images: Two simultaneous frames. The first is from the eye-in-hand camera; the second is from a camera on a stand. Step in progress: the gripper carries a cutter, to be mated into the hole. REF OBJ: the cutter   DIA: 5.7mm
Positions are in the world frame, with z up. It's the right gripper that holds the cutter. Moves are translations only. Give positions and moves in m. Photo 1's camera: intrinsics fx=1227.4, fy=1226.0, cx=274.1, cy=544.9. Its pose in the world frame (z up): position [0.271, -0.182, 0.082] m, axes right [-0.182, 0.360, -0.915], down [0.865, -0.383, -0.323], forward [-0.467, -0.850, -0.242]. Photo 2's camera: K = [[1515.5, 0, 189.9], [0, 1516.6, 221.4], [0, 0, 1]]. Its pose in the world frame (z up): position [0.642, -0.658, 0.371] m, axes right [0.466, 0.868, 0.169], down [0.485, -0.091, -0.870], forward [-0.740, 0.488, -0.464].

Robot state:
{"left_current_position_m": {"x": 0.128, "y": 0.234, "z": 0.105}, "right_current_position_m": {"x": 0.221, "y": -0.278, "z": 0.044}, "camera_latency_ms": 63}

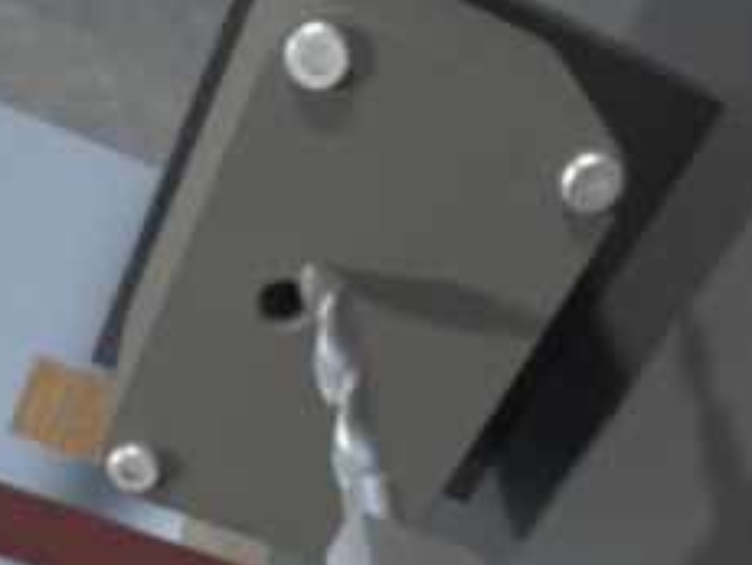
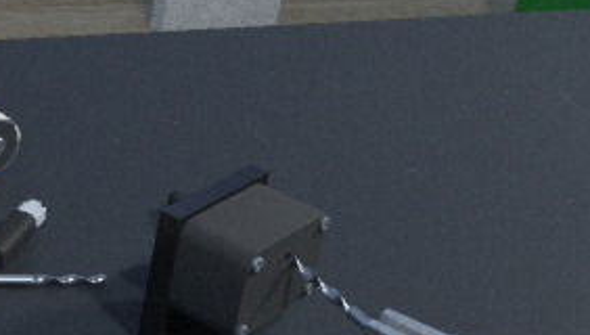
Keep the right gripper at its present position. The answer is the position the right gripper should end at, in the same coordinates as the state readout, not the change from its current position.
{"x": 0.221, "y": -0.278, "z": 0.044}
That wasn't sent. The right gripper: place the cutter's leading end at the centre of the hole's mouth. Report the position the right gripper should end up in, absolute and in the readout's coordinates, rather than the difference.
{"x": 0.223, "y": -0.283, "z": 0.046}
